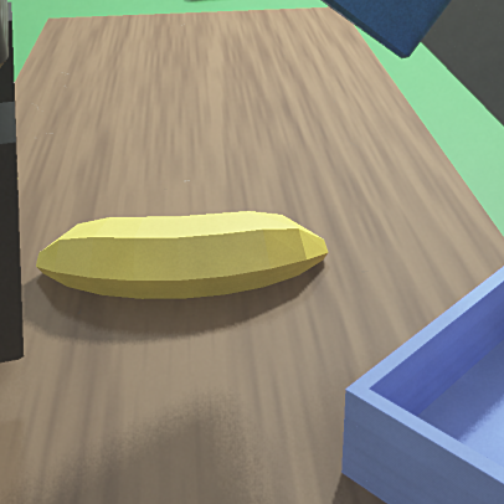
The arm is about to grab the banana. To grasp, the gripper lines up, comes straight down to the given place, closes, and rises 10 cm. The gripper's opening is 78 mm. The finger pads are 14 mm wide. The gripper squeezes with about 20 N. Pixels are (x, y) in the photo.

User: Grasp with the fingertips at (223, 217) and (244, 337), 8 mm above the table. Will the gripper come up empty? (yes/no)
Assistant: no
